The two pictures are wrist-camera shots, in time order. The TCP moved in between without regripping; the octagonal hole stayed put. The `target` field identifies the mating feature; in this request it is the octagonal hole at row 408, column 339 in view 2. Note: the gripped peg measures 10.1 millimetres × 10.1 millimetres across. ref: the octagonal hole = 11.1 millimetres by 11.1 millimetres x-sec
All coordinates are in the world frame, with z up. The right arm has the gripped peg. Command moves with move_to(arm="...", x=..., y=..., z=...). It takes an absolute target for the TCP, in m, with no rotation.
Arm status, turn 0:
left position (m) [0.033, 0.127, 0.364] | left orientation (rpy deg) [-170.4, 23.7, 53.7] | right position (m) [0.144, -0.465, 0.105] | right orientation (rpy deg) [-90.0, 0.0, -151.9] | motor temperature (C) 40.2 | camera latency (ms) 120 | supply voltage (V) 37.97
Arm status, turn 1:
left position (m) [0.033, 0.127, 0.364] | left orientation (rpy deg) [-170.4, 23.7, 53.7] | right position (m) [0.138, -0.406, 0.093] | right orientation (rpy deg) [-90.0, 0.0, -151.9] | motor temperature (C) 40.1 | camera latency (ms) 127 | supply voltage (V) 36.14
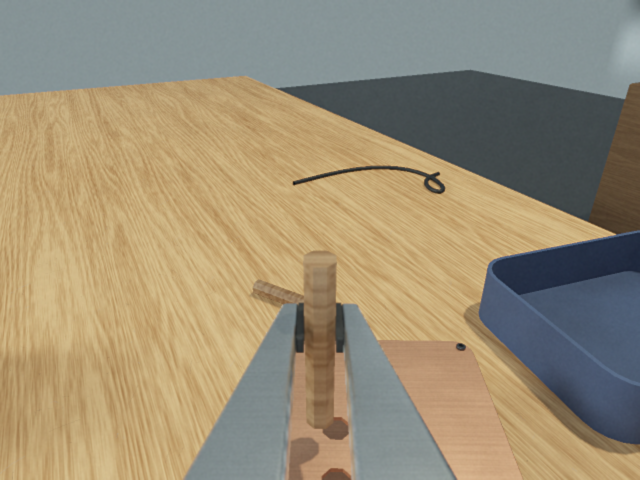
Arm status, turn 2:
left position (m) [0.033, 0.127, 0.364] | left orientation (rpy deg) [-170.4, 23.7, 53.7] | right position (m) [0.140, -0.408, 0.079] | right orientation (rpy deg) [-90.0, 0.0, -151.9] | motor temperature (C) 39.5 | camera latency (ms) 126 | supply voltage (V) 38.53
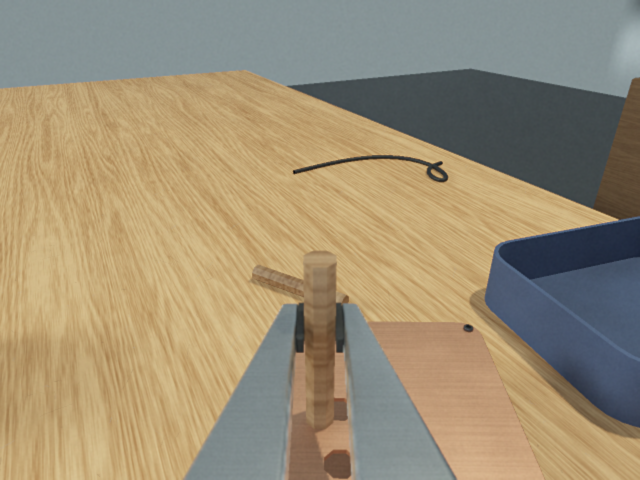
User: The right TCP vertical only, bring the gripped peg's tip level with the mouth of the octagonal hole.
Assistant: move_to(arm="right", x=0.140, y=-0.408, z=0.079)
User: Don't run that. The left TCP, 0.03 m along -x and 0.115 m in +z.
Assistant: move_to(arm="left", x=0.003, y=0.127, z=0.479)
